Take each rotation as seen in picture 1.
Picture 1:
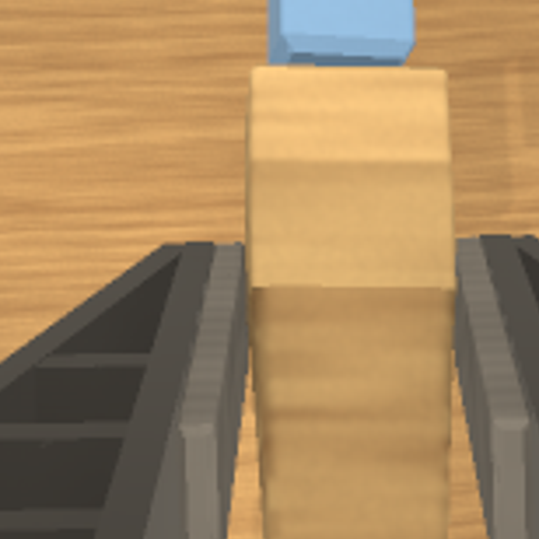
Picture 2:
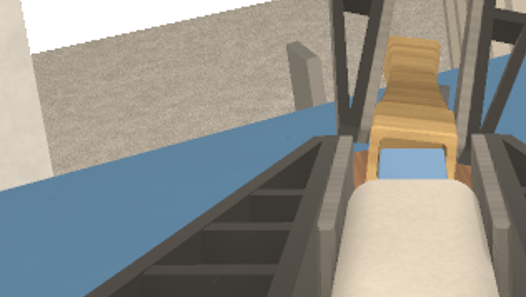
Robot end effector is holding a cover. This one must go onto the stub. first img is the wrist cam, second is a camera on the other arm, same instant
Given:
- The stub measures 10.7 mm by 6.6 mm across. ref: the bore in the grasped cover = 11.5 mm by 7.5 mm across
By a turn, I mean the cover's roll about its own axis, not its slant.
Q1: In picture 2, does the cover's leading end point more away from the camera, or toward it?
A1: toward

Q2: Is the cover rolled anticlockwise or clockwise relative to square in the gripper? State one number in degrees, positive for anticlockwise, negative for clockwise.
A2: -5

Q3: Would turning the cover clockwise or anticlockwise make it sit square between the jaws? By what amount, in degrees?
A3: anticlockwise, 5°
